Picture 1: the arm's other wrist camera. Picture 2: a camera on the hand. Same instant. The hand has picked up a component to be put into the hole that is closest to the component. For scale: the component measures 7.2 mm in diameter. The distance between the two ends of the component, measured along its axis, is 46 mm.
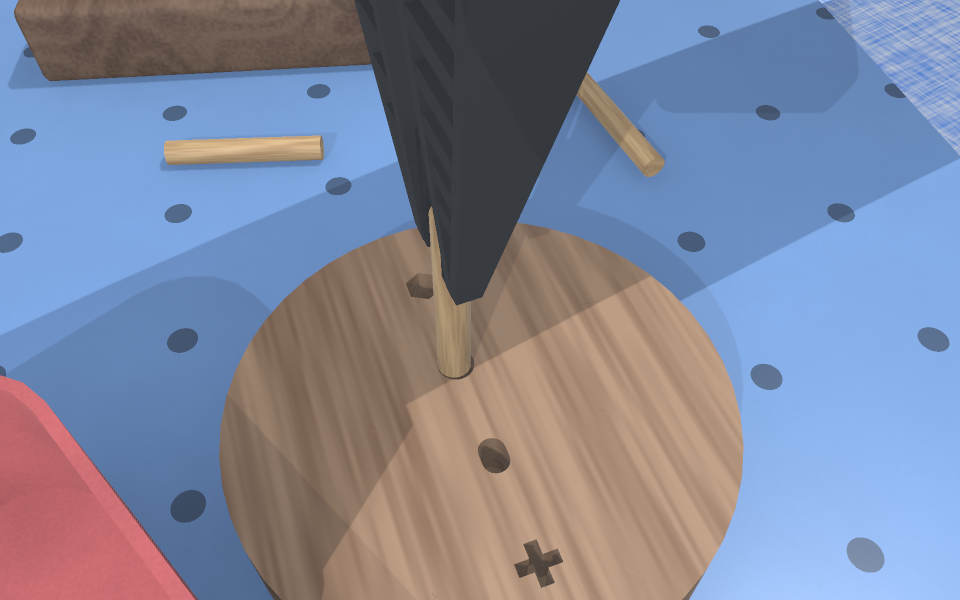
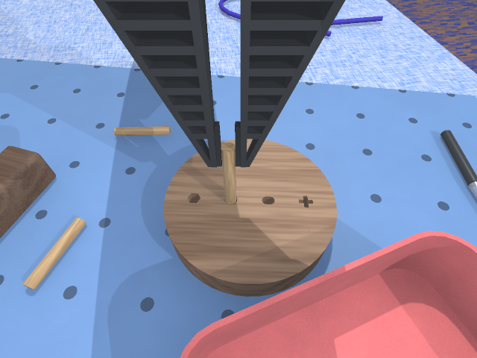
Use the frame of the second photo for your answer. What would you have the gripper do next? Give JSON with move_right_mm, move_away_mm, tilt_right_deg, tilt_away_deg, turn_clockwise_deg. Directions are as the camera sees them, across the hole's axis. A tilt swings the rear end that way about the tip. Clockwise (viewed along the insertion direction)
{"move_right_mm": 0.2, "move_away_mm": 0.3, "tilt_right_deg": 0, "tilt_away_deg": 0, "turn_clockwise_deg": 0}
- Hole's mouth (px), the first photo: (456, 364)
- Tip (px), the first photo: (454, 363)
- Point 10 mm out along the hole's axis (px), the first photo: (454, 336)
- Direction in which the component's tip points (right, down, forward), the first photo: [-0.01, 0.63, 0.78]
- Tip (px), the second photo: (230, 199)
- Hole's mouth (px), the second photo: (231, 199)
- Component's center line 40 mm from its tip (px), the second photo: (228, 155)
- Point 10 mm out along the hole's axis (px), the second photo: (230, 189)
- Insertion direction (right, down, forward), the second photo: [0.00, 0.62, 0.78]
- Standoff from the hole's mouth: 0 mm
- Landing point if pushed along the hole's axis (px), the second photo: (230, 199)
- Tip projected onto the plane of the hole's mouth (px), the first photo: (454, 364)

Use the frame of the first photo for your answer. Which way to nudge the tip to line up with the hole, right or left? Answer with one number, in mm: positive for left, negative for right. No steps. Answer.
0
